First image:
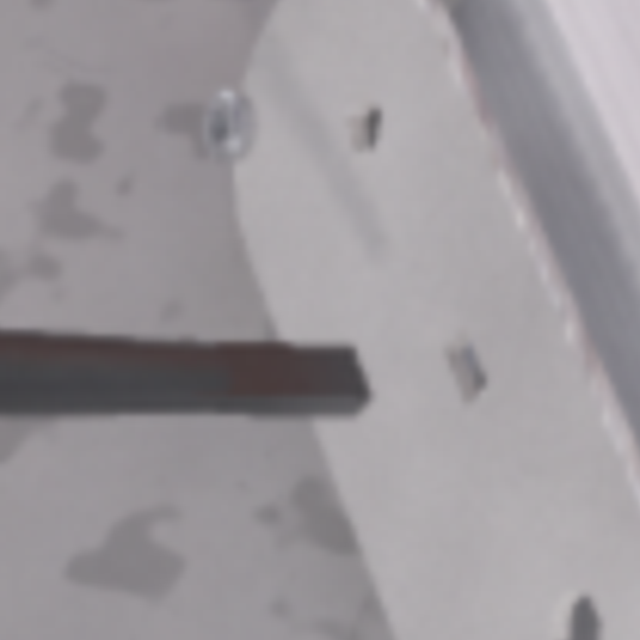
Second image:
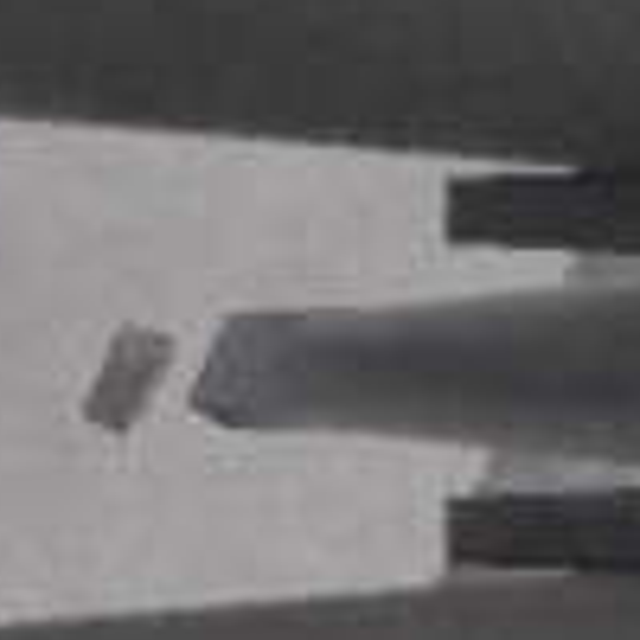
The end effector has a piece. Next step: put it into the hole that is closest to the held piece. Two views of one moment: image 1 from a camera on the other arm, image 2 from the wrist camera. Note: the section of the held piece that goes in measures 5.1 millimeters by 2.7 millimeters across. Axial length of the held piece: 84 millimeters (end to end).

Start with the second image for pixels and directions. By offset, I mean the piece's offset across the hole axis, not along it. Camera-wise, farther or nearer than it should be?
Farther

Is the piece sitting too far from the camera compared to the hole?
Yes

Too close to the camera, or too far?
Too far.
